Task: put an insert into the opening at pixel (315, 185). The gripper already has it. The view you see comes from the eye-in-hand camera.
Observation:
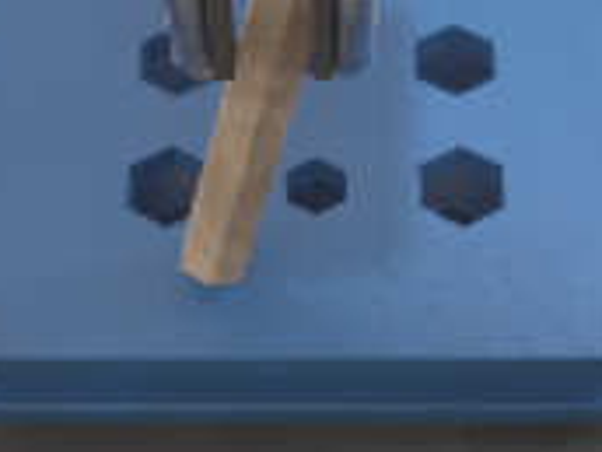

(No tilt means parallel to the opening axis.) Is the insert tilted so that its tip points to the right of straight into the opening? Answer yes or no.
no
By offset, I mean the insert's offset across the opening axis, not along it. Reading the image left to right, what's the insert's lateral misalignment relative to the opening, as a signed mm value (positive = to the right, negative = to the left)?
-13.2 mm
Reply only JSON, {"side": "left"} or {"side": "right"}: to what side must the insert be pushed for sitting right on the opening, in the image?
{"side": "right"}
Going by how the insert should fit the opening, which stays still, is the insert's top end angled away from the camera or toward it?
The top end is angled 25 degrees away from the camera.
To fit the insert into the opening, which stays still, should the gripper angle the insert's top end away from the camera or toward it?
Angle the top end 25 degrees toward the camera.
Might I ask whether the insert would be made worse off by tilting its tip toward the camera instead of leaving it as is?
Yes
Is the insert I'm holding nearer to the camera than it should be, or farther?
It's nearer than it should be.
